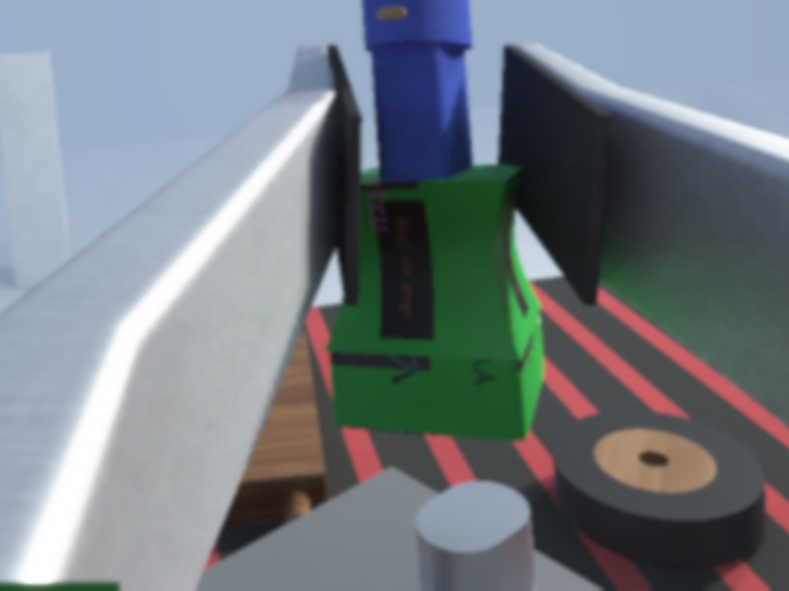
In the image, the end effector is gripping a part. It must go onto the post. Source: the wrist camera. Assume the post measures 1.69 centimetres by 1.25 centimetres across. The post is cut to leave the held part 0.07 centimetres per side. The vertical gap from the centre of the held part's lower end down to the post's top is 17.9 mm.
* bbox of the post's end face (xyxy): [415, 481, 529, 552]
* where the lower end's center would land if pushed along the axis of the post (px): (455, 524)
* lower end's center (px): (445, 396)
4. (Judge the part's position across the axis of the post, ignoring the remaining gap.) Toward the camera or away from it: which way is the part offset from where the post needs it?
Toward
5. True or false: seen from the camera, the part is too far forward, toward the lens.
True
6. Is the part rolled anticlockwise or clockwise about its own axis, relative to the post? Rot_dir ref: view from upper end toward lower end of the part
anticlockwise
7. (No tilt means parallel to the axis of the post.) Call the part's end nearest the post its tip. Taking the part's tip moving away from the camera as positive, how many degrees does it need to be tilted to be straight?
9°
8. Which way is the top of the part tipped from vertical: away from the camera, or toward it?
away
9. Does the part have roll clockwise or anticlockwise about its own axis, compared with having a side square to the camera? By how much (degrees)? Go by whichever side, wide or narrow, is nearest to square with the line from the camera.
12° clockwise
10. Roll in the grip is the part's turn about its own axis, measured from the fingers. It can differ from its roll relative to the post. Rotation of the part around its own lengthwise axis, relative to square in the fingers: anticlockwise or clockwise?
clockwise
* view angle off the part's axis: 72°
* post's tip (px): (472, 514)
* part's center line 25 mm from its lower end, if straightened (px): (432, 214)
